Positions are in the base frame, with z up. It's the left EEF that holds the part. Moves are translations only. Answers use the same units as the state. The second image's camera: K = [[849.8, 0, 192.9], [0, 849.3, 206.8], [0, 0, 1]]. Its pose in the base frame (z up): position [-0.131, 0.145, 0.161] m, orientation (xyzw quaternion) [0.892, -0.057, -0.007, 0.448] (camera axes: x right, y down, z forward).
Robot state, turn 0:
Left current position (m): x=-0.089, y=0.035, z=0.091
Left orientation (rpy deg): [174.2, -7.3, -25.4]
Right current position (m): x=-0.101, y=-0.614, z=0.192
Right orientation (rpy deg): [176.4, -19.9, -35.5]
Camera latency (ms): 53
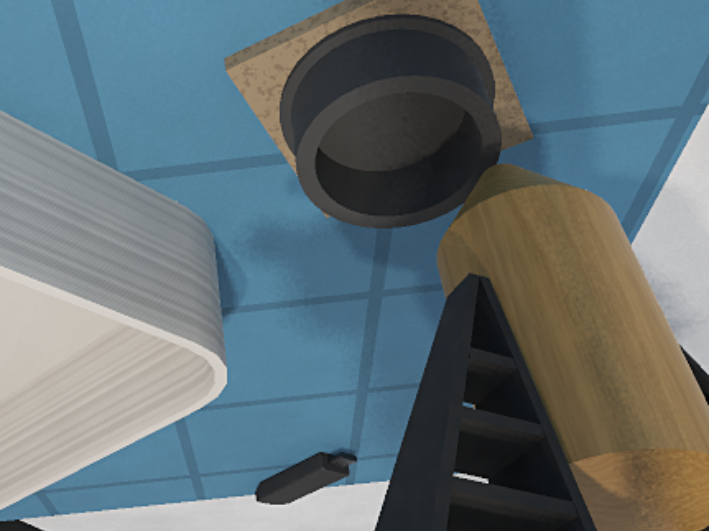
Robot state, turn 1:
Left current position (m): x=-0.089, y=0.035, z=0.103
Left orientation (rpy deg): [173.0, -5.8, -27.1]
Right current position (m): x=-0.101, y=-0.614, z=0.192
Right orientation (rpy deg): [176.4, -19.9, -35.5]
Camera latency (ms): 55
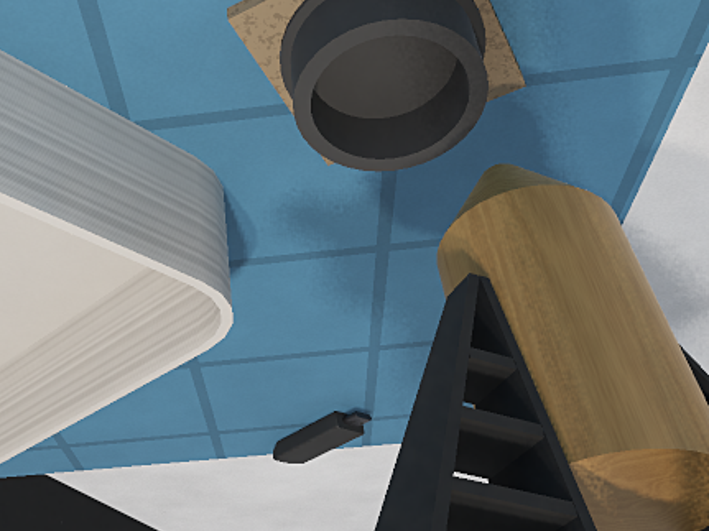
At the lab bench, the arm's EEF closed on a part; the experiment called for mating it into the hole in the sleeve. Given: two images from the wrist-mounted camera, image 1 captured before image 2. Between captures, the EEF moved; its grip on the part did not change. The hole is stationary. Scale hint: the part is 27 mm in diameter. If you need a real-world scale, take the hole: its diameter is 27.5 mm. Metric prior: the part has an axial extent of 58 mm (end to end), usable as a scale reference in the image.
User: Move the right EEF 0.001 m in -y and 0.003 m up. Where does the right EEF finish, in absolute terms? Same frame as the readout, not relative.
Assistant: x=-0.101, y=-0.615, z=0.195
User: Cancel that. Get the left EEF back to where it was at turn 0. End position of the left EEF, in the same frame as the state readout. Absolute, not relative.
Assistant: x=-0.089, y=0.035, z=0.091
